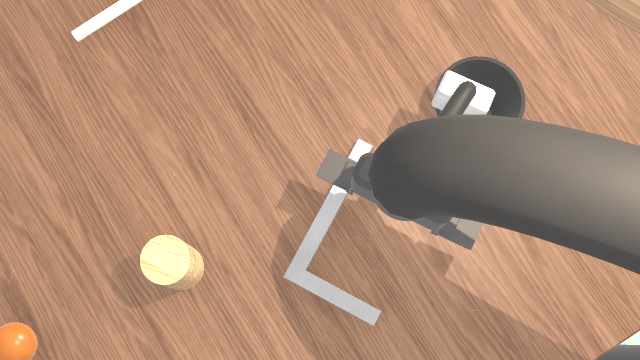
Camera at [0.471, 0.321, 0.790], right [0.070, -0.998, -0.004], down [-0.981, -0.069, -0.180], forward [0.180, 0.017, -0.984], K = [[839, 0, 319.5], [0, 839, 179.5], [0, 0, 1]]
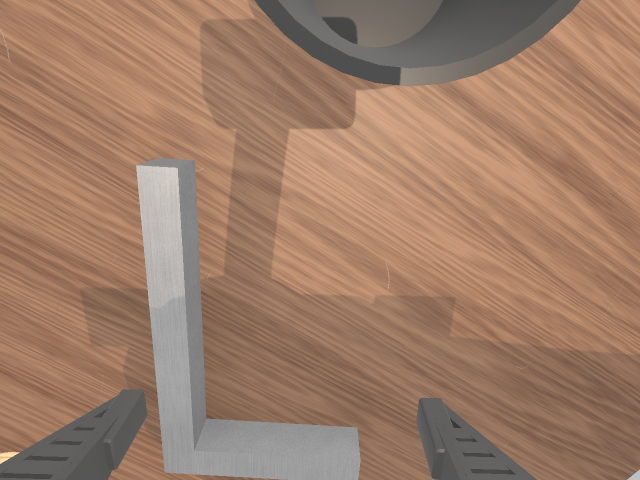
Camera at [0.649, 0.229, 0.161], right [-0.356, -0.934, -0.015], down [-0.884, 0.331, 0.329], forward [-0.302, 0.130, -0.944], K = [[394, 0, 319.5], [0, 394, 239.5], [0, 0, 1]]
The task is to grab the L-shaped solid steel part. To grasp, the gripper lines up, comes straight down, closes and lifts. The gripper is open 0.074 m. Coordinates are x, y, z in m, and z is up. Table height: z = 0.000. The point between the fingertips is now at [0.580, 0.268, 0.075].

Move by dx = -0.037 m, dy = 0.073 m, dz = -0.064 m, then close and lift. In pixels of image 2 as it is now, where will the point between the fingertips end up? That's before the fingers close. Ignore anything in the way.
[184, 410]

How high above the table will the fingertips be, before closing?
0.011 m

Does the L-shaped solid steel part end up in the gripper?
Yes

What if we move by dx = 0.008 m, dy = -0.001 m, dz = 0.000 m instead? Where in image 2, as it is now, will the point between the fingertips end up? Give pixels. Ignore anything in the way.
[273, 383]

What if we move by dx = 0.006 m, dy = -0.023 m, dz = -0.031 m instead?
[349, 306]

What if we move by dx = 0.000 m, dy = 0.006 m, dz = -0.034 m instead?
[276, 341]

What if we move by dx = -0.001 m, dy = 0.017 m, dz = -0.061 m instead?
[261, 313]

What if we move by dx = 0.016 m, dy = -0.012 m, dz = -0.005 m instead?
[302, 336]
